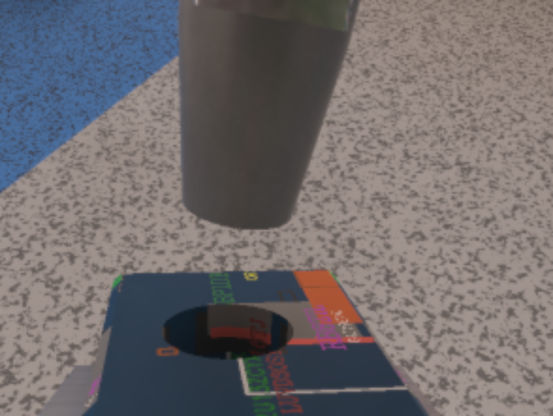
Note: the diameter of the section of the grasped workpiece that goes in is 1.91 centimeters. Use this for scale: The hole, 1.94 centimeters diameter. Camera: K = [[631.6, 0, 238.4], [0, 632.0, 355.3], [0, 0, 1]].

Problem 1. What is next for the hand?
Tilt the grasped workpiece's back end 8° left and 8° farther from the camera, pivoting on its tip. Move the grasped workpiece 1.2 mm left and 3.2 mm farther from the camera. Then guide it straight in.
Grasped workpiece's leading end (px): (237, 206)
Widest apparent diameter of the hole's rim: 132 px
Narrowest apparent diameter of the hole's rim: 55 px
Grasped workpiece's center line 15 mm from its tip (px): (255, 83)
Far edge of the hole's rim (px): (228, 304)
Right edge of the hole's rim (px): (293, 329)
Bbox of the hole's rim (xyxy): [162, 304, 293, 359]
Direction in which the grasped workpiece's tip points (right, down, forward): [-0.15, 0.81, 0.57]
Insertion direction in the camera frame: [-0.01, 0.89, 0.45]
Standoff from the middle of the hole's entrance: 18.9 mm
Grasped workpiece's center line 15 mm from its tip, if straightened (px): (238, 79)
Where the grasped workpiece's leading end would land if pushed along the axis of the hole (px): (235, 338)
